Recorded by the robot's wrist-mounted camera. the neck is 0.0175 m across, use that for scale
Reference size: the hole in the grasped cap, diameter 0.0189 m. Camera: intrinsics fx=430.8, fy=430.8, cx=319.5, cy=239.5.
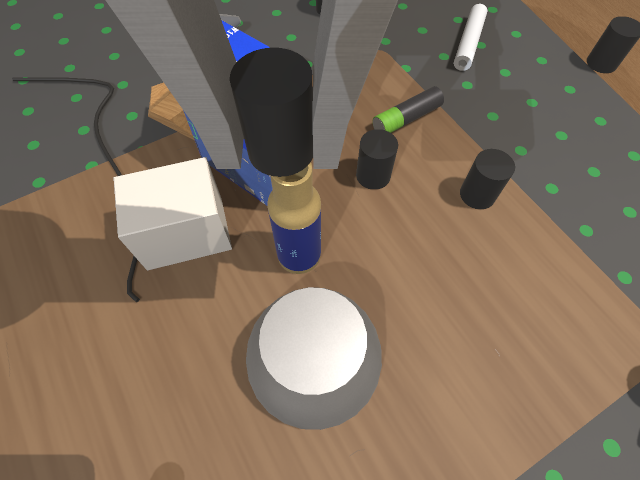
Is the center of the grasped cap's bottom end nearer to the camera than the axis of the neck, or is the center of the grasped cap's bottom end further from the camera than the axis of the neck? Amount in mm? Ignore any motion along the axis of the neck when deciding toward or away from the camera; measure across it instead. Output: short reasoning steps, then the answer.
Lower end at [281, 150], neck at [290, 167]
Gap along the axis ≈ 30.9 mm
Pushed straight on, it lands at [287, 201]
Its miss has a component of 33.5 px nearer to the camera
Scale that way ≈ 2.06 px/mm
Offset = 33.5 / 2.06 = 16.3 mm
So: Nearer, 16.3 mm
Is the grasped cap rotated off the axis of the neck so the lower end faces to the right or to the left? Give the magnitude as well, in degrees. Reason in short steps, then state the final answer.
Lower end at [281, 150]
30 mm back along its center line: [271, 76]
If it were straight, that would be at [272, 76]
The difference has a component of 1.4 px to the left
At about 3.79 px/mm, that's 1.4 / 3.79 = 0.4 mm
Its rear end leans asin(0.4 / 30) = 1° that way, so its lower end points to the right
So: Right, 1°
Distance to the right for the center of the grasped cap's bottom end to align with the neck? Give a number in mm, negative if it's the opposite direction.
+2.6
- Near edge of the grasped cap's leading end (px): [284, 177]
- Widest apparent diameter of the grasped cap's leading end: 67 px
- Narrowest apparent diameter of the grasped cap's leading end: 52 px
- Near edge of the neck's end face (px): [292, 185]
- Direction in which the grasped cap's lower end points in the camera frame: [0.01, 0.47, 0.88]
